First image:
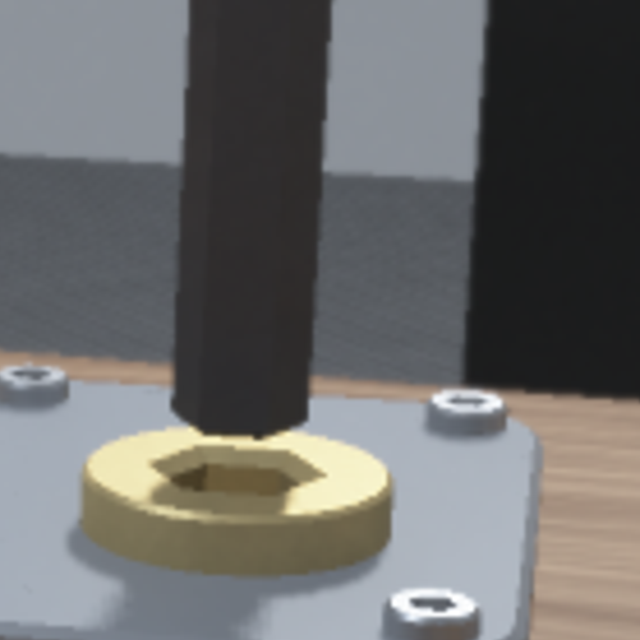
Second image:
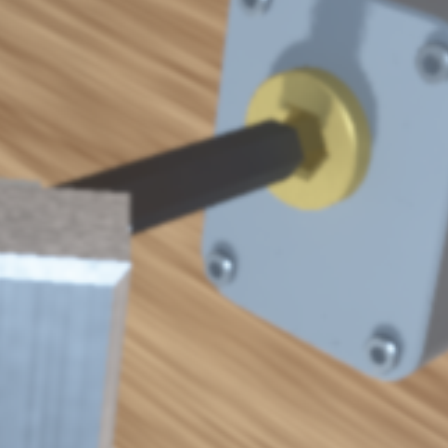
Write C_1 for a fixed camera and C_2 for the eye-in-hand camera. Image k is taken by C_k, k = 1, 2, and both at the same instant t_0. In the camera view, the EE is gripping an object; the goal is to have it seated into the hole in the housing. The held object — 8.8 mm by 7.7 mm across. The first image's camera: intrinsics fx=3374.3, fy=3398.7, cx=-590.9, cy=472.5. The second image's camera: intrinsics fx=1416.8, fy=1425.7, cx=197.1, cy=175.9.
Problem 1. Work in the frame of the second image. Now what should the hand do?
It's lined up and straight, so slide it straight in.
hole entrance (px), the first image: (236, 469)
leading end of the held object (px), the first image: (238, 423)
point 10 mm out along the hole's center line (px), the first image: (243, 322)
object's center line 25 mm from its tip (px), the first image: (258, 44)
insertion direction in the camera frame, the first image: [0.03, 0.95, 0.30]
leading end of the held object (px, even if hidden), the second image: (282, 147)
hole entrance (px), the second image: (297, 142)
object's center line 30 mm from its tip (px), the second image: (130, 198)
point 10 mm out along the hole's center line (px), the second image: (251, 158)
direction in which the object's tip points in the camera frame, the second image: [0.68, -0.23, 0.70]
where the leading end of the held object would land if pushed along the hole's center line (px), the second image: (296, 142)
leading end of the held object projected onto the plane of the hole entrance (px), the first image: (236, 469)
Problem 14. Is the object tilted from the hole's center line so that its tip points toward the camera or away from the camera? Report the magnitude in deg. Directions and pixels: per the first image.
away, 0.6°
